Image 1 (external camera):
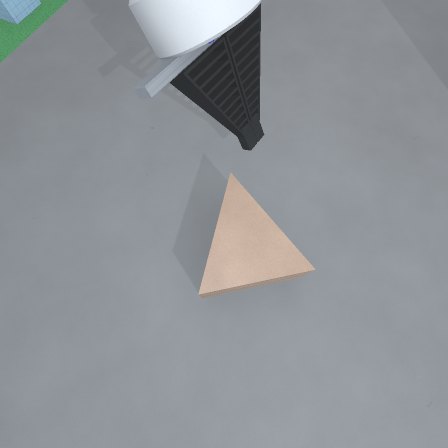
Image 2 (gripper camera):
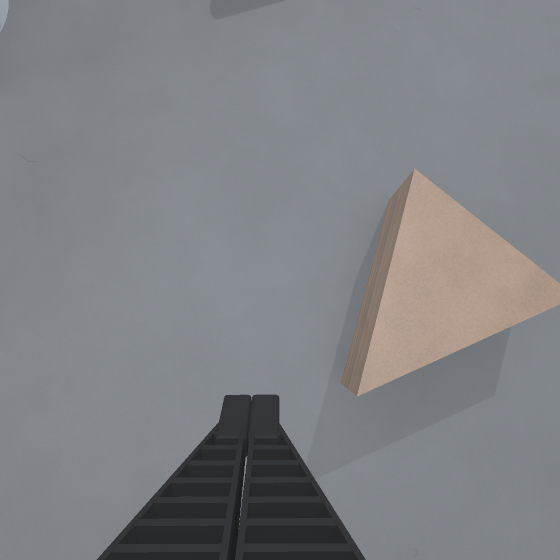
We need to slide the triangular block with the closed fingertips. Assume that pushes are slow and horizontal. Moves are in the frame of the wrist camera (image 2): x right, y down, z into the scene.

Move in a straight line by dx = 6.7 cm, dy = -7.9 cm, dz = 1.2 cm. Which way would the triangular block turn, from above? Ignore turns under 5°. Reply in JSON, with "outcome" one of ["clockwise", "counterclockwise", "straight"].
{"outcome": "clockwise"}
